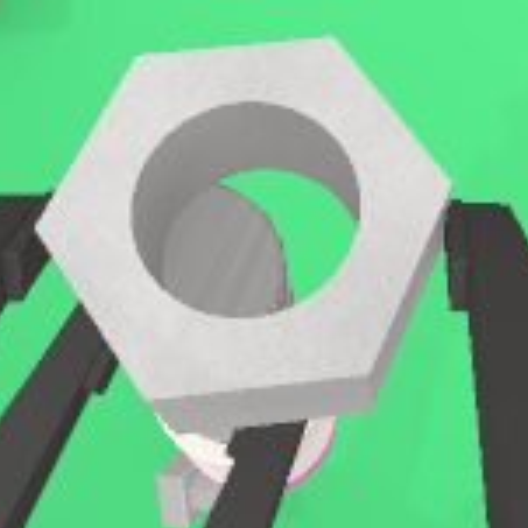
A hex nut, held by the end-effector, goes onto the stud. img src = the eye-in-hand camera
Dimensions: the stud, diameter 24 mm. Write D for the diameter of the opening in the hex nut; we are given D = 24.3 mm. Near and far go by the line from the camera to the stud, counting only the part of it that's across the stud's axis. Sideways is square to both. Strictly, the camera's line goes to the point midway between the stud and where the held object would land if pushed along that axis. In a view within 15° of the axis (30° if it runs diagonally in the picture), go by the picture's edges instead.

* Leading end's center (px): [263, 263]
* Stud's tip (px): [187, 267]
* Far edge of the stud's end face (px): [157, 190]
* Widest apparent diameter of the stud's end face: 184 px
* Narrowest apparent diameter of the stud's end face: 169 px
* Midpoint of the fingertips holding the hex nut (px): [255, 216]
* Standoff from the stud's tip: 0 mm
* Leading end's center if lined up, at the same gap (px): [187, 266]
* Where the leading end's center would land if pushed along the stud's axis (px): [263, 263]
